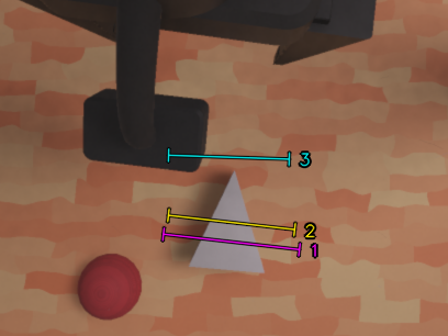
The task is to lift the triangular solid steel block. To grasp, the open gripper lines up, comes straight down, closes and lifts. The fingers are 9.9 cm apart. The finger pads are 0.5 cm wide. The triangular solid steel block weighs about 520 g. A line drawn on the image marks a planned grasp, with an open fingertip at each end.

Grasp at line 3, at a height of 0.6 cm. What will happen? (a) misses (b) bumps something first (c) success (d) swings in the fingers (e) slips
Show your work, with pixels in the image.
Open fingertips: (168, 155) and (289, 159)
Way in: clear.
Between the pads: nothing. They close 0.8 cm to the side of it.
Answer: a
